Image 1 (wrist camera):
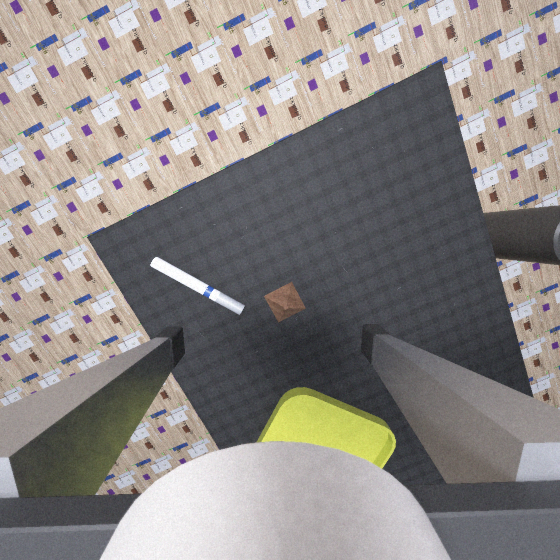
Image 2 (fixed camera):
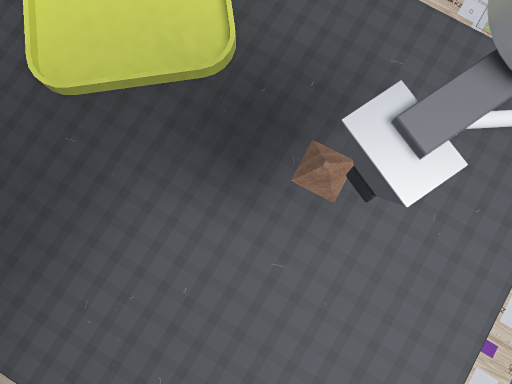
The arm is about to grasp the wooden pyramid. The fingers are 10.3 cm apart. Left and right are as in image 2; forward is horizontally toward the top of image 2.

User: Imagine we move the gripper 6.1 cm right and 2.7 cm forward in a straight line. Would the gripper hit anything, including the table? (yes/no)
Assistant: no
